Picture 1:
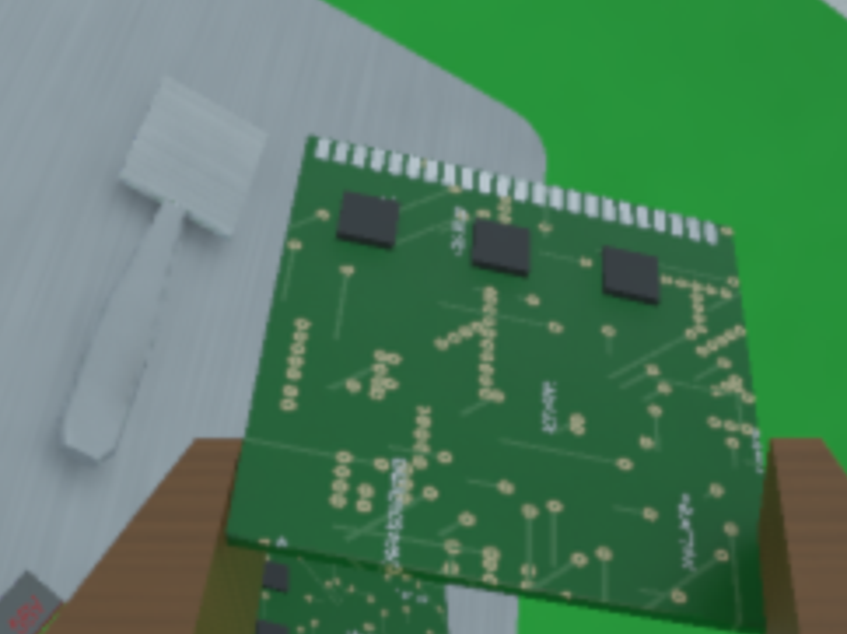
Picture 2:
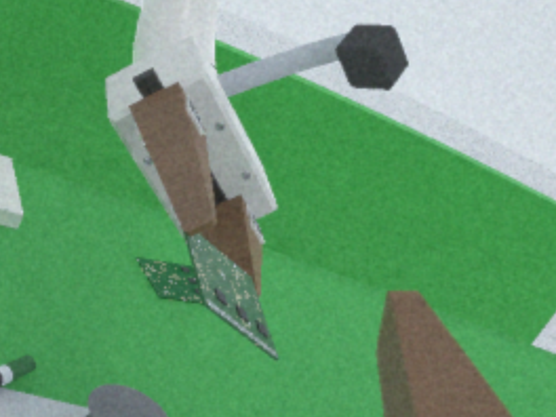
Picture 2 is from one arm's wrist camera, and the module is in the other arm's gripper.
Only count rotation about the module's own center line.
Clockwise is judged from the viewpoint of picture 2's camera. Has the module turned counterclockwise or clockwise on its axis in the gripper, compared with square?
Counterclockwise
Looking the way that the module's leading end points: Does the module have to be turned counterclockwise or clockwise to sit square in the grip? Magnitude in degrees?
Counterclockwise, 16.2°
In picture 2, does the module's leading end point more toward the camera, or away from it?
Toward
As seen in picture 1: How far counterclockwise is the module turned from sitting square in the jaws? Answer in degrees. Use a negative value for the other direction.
-16.2
